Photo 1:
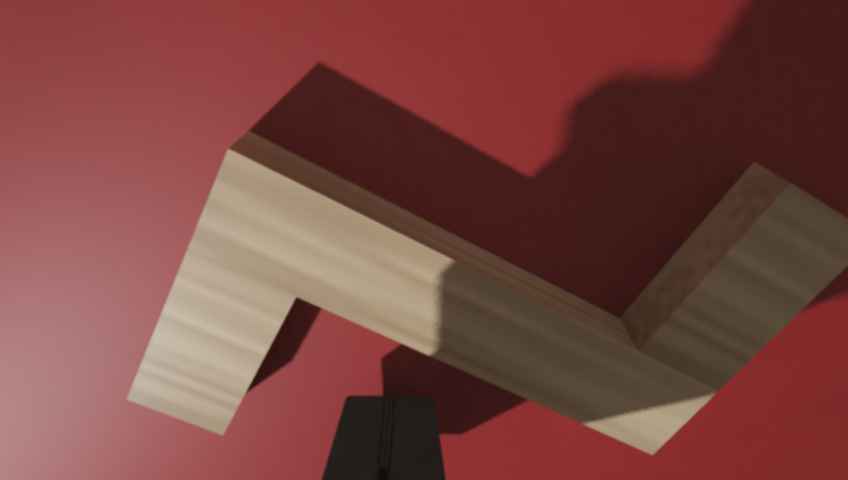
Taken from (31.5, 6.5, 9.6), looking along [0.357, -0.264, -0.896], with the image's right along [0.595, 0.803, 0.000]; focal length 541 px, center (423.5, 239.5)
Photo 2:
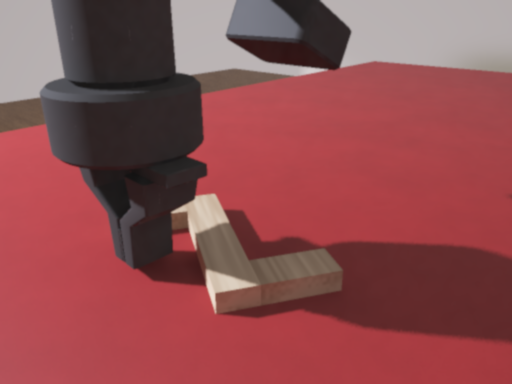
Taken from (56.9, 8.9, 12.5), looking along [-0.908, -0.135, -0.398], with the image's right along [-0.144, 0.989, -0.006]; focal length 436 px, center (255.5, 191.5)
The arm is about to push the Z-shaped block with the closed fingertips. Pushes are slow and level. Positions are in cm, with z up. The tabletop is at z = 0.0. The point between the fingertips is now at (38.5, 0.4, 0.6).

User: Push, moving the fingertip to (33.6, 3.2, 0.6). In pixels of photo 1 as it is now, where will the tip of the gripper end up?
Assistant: (344, 200)

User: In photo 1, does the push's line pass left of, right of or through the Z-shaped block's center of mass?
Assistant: Left of it

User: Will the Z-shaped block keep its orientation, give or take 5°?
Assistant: No

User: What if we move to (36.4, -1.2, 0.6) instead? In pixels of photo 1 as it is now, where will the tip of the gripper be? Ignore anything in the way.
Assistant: (276, 409)

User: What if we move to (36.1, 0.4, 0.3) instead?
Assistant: (322, 358)

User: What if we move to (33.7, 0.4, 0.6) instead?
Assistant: (236, 287)
